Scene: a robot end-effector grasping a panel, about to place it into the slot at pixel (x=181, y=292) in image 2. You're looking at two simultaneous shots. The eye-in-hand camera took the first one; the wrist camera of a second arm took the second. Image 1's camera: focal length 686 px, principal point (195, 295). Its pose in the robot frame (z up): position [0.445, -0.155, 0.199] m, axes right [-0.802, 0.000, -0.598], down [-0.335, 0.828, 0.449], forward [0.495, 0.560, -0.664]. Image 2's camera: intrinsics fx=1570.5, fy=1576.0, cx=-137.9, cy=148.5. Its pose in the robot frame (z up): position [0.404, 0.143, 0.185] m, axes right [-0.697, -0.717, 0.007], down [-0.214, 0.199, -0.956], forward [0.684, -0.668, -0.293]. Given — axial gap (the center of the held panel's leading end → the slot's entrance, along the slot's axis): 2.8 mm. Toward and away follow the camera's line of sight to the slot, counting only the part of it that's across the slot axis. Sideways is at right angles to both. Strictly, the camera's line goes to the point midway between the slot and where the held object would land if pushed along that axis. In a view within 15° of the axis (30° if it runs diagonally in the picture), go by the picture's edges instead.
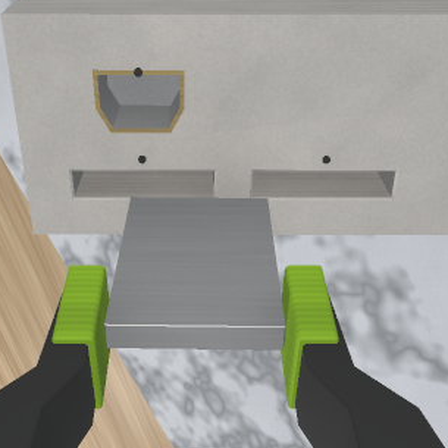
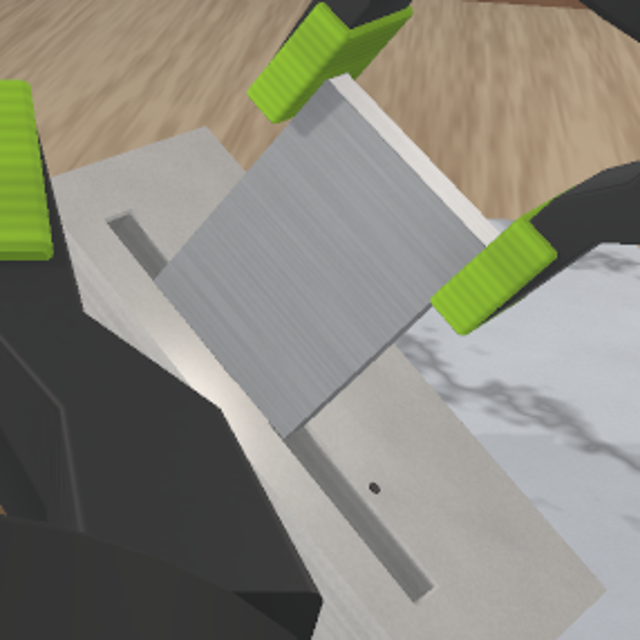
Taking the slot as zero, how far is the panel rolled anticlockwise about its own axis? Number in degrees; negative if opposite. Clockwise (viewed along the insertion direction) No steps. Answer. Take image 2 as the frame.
0
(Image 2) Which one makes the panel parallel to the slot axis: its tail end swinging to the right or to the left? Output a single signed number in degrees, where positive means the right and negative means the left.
1
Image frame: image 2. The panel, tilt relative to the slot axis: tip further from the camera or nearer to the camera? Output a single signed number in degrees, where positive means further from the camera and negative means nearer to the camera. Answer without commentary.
1
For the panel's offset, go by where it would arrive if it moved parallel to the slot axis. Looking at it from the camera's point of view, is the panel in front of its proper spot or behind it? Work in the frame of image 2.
front
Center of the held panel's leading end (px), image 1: (199, 207)
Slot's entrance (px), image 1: (143, 185)
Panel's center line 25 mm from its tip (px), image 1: (197, 261)
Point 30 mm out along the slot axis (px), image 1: (134, 244)
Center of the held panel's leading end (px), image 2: (225, 353)
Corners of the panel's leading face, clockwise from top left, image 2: (152, 281), (172, 272), (302, 427), (282, 439)
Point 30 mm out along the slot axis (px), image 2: (280, 186)
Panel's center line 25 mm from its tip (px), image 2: (309, 266)
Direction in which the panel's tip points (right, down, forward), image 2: [-0.39, 0.65, 0.65]
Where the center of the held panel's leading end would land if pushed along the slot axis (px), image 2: (216, 362)
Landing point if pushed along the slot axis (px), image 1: (199, 202)
